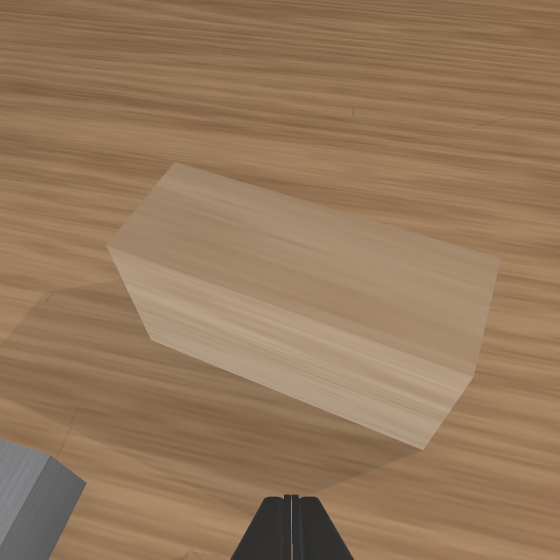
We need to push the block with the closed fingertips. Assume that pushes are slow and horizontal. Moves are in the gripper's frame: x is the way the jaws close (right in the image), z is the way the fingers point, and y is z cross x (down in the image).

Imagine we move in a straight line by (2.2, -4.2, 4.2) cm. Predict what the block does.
It slides, and turns counterclockwise by about 30° (seen from above).

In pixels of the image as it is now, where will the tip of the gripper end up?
(361, 306)

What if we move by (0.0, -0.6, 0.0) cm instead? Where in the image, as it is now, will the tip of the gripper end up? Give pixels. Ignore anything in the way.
(291, 491)

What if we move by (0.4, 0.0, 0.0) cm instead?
(308, 514)

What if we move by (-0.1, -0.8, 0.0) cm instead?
(284, 482)
